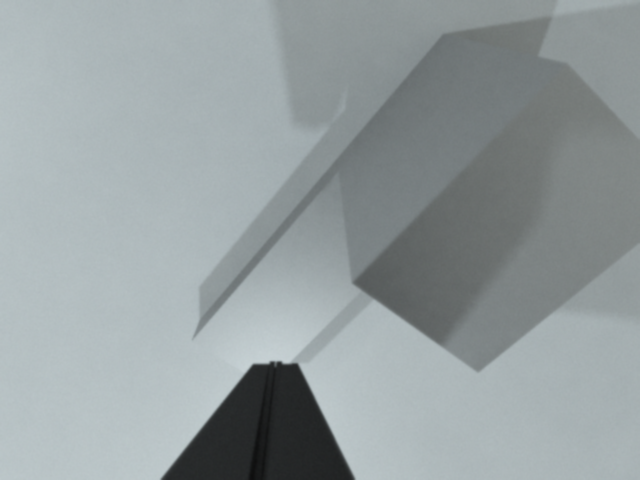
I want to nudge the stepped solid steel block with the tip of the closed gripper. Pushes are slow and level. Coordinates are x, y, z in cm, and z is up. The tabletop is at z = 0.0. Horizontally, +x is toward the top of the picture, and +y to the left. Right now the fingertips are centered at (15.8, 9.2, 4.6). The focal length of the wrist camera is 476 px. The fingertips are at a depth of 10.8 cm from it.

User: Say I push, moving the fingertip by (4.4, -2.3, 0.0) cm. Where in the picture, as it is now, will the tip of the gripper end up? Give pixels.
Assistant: (393, 209)

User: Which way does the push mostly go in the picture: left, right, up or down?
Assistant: up

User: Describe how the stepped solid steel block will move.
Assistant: It slides, and turns clockwise by about 15° (seen from above).
